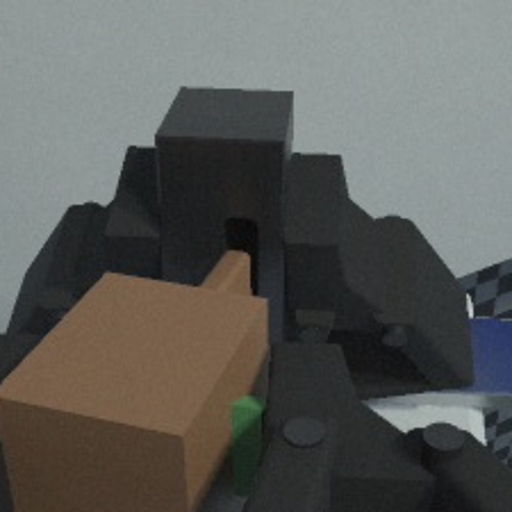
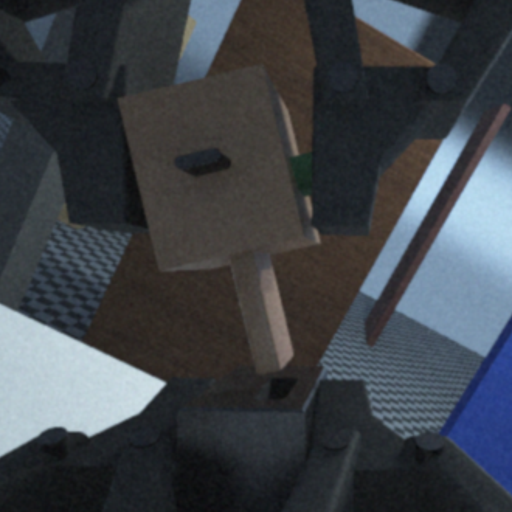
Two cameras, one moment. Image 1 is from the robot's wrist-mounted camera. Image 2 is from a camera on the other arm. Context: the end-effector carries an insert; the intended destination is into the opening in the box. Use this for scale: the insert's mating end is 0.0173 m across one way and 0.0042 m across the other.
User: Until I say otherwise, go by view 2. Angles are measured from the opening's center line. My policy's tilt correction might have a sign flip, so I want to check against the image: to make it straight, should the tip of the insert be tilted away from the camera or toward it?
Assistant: The tip should be tilted away from the camera.

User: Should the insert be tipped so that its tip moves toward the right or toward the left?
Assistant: Its tip should move toward the left.

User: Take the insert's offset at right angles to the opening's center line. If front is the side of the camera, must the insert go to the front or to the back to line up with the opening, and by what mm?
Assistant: To the back, 2.4 mm.

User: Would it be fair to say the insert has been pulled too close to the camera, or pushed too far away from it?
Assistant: pulled
